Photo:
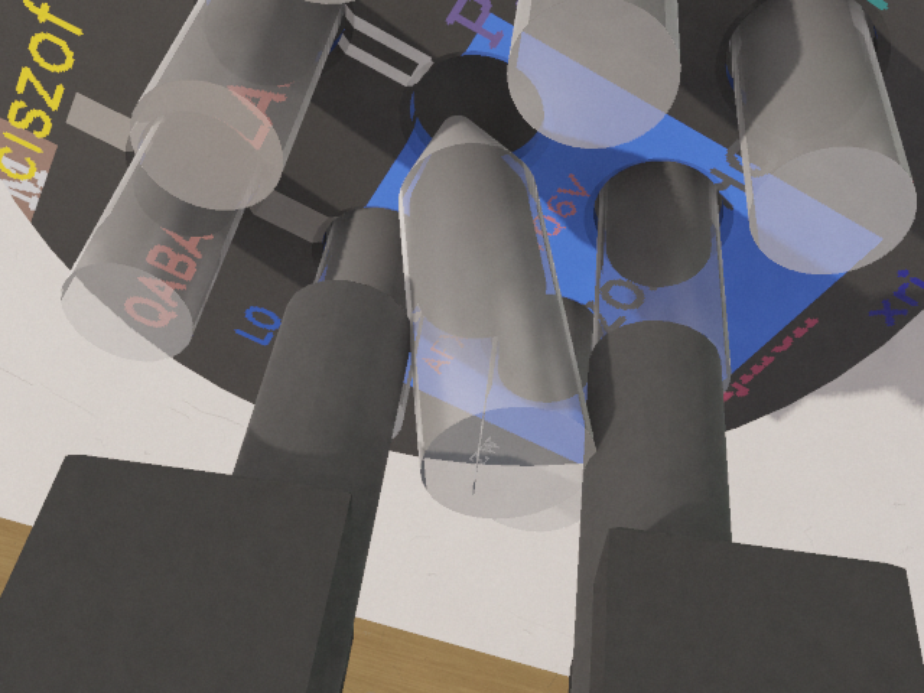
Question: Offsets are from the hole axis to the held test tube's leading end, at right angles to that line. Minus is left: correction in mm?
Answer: 2.2 mm

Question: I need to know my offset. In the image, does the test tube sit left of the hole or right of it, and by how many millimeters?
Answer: Left of it, 2.2 mm

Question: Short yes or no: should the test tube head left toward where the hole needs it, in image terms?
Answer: No

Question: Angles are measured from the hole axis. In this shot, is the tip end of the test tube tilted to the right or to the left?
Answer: It's tilted to the left.

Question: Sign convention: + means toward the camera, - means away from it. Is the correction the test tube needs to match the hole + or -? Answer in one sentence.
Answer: The correction is -.
